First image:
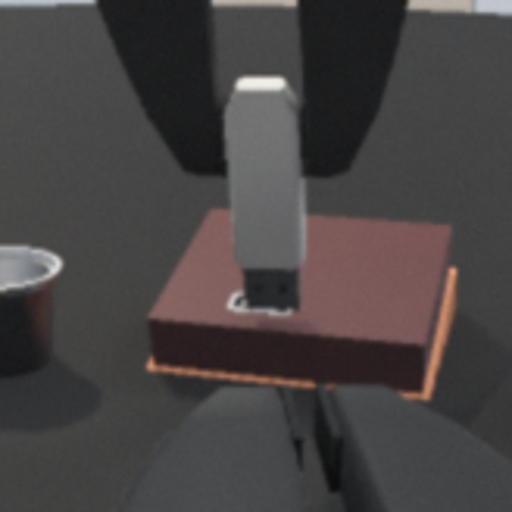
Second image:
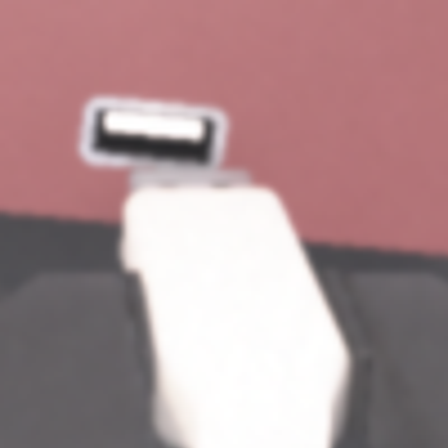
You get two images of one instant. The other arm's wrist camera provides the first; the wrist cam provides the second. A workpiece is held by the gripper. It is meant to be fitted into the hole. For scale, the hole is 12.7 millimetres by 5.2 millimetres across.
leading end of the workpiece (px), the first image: x=273, y=305
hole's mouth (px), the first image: x=261, y=303
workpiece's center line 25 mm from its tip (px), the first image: x=267, y=204
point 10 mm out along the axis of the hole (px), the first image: x=259, y=265
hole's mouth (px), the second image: x=153, y=136
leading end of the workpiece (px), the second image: x=187, y=189
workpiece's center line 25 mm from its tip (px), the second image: x=218, y=286
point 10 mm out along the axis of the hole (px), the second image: x=161, y=169
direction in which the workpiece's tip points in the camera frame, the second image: [-0.02, -0.30, 0.95]
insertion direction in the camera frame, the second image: [-0.01, -0.31, 0.95]
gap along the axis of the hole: 2.8 mm
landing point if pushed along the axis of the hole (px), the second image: x=185, y=180
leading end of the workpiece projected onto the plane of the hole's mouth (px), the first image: x=274, y=316
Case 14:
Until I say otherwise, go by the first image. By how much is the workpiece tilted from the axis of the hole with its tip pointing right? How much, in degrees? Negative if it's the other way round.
-0.4
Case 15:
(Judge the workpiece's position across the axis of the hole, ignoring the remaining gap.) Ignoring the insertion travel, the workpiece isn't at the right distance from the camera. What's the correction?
Move it farther from the camera.
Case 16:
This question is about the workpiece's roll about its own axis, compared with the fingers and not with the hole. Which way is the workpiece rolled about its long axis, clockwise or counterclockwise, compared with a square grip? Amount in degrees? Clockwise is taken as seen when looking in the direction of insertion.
0.0°
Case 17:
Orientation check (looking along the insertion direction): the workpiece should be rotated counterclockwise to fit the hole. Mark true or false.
False
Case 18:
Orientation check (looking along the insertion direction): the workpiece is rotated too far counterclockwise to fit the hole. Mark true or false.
True
